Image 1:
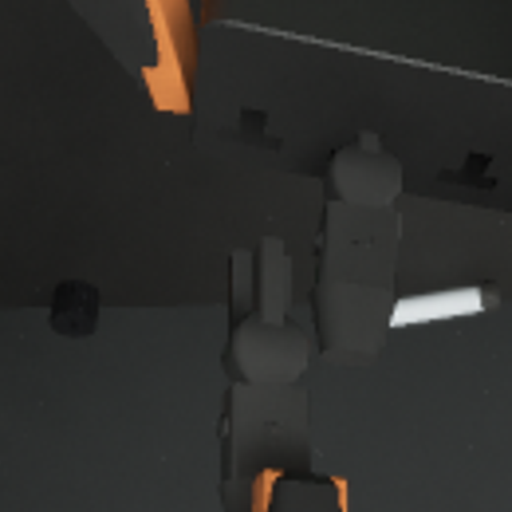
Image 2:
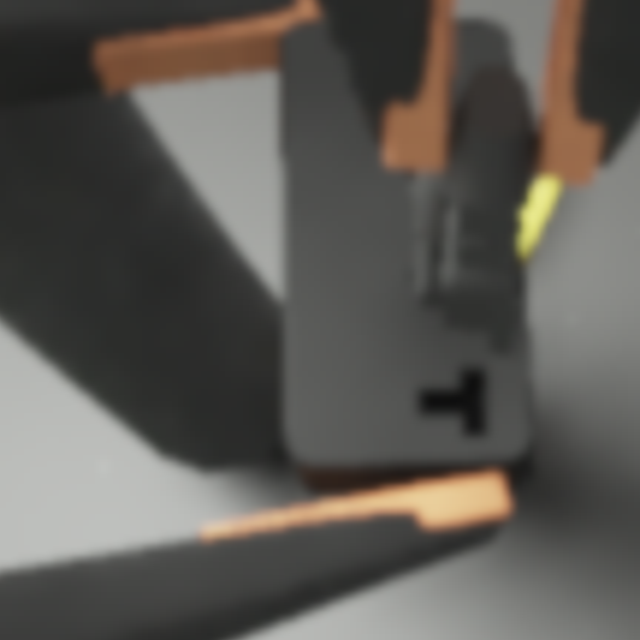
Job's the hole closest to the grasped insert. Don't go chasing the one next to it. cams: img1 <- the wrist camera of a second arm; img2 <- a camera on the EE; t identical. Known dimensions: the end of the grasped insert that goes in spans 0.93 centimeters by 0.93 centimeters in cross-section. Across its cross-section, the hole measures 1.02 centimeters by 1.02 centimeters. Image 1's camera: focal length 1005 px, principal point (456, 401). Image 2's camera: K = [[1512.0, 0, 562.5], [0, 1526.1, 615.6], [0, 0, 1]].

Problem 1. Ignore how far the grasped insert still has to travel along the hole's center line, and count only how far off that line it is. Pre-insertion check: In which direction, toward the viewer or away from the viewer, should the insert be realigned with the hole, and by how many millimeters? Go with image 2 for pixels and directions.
Toward the viewer, 5 mm
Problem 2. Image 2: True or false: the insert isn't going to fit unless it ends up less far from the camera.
True
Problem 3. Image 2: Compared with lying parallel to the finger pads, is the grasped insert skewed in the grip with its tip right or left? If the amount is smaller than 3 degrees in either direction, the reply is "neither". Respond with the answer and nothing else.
neither
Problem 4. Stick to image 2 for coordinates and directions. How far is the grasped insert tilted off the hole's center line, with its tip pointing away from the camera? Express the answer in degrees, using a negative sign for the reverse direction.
-6
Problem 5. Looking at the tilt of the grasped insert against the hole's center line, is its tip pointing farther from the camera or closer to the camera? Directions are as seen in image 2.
Closer
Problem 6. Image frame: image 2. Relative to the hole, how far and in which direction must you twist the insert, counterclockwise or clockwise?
Twist it 8° counterclockwise.
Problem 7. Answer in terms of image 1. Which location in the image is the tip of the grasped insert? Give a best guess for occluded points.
(265, 249)
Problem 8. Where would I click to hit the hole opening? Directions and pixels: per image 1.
(251, 128)
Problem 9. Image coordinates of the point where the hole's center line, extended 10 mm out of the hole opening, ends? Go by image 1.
(244, 183)
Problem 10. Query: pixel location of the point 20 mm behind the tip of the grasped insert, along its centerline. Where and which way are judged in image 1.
(265, 370)
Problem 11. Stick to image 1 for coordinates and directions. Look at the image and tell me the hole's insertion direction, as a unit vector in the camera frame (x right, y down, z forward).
[0.04, -0.95, 0.32]
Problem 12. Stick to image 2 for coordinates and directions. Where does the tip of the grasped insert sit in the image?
(479, 322)
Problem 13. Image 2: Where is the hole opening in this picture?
(453, 401)
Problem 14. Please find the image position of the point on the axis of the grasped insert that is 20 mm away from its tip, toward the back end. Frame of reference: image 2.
(485, 242)
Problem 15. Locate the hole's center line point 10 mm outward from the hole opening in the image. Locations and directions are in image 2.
(455, 377)
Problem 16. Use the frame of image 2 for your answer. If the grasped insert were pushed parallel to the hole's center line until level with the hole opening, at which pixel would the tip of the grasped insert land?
(473, 372)
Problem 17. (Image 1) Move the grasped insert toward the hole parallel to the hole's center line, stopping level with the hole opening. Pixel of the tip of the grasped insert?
(276, 144)
